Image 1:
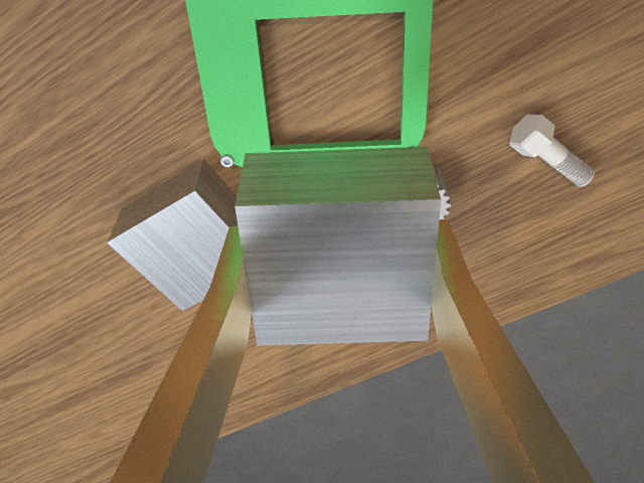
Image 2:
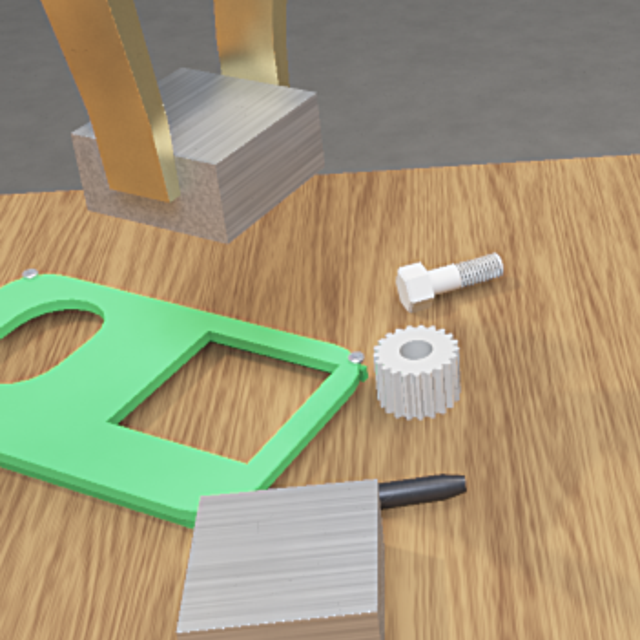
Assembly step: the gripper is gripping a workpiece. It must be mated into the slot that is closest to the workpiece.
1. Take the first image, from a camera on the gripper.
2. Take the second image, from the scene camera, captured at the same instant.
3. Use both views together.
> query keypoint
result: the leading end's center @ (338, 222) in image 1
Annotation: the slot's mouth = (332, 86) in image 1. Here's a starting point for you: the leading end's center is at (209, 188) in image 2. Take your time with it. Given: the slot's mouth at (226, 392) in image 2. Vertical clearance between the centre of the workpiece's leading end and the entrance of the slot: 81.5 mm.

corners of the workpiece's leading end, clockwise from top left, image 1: (245, 153), (427, 146), (417, 282), (263, 286)
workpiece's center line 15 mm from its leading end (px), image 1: (339, 253)
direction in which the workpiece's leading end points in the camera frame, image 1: [0.00, -0.62, 0.78]
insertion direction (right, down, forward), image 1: [0.00, -0.62, 0.78]
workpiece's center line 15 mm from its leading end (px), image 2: (202, 144)
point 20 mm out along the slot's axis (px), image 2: (218, 345)
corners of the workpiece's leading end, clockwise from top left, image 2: (87, 210), (194, 139), (325, 166), (228, 244)
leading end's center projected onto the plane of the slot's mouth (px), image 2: (244, 397)
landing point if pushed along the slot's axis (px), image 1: (334, 102)
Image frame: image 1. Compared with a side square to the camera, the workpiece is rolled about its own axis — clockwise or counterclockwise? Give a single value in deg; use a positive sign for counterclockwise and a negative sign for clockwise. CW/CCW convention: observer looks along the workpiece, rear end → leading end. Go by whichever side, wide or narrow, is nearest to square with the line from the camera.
0
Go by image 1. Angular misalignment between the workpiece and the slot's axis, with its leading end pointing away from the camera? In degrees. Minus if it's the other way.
0
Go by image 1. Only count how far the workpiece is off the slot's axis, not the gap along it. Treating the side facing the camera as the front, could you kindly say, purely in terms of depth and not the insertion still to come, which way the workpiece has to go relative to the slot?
Toward the front
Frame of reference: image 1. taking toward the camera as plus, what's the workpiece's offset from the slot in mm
-7 mm
